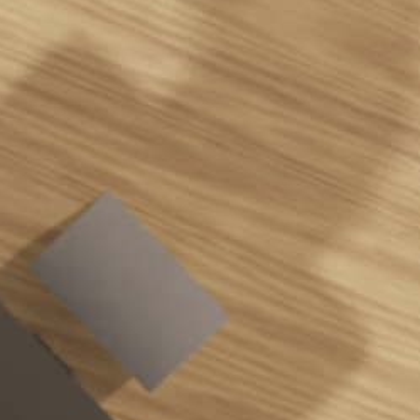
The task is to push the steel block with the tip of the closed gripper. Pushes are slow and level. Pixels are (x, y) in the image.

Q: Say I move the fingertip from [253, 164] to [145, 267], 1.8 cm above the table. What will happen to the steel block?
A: It slides along with almost no turn.
